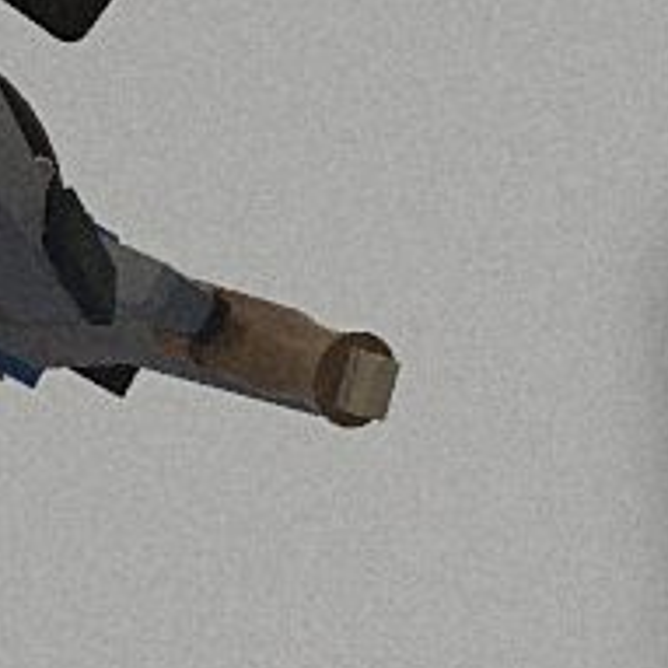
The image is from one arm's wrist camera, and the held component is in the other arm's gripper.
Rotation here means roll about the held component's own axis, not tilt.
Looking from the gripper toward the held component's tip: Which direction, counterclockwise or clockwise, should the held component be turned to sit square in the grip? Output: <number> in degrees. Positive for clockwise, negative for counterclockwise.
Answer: -16
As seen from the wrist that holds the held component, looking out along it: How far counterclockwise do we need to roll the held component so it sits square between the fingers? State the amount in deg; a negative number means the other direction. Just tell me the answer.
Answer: +16
